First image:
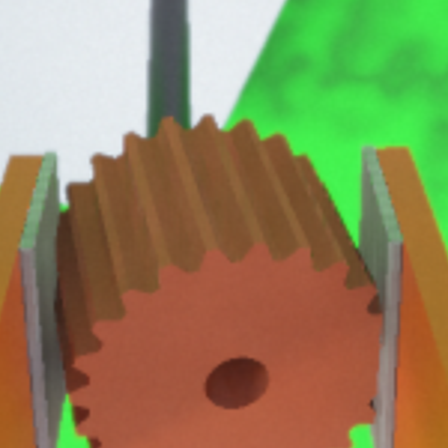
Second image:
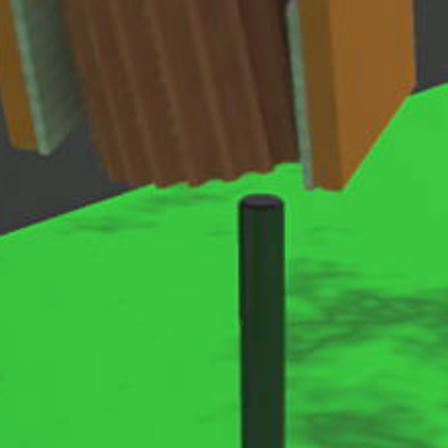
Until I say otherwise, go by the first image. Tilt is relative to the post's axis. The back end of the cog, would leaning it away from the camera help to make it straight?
Yes

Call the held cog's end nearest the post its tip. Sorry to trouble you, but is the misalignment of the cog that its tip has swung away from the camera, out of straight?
Yes

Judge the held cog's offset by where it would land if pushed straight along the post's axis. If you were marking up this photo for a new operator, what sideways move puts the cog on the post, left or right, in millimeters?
Left, 2.4 mm

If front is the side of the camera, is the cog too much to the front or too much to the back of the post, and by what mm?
Too much to the front, 2.4 mm.

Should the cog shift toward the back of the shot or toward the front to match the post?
Toward the back

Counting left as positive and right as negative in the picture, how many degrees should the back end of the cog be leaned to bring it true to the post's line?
10°
